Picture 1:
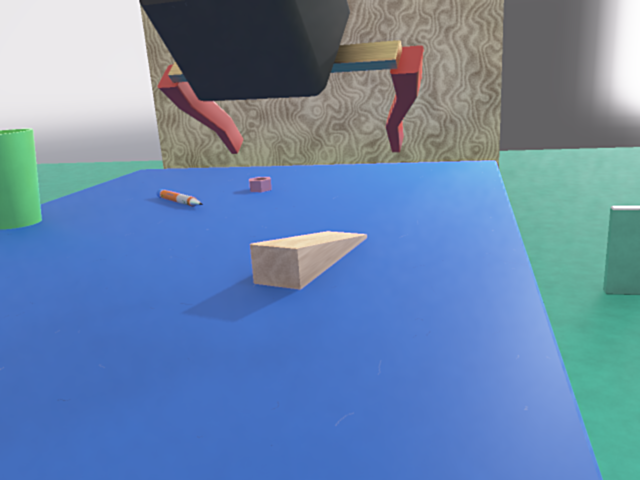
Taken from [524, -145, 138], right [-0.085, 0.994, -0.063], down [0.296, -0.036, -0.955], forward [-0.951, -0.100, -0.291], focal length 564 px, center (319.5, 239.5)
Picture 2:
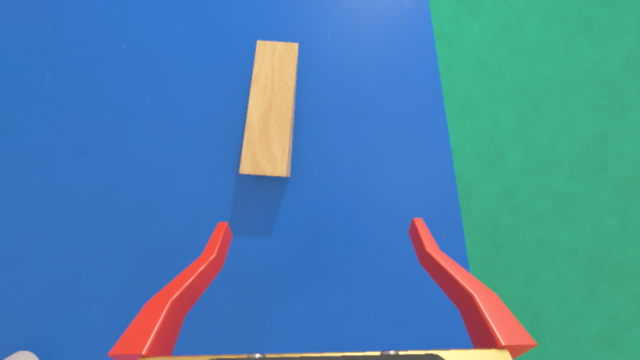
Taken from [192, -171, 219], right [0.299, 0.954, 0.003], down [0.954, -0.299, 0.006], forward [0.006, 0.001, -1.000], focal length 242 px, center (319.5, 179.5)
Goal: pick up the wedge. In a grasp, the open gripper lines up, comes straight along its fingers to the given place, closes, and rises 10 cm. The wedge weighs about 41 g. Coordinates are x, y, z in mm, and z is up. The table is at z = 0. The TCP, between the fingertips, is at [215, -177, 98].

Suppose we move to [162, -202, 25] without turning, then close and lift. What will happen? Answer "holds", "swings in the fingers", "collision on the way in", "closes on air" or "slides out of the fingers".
holds

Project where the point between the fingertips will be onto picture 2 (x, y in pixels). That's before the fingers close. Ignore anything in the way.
[270, 154]

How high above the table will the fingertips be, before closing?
25 mm

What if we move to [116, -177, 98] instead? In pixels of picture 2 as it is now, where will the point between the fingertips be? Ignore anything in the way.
[261, 37]

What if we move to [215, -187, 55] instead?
[307, 218]

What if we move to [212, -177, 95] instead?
[318, 220]

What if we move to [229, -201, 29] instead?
[296, 236]
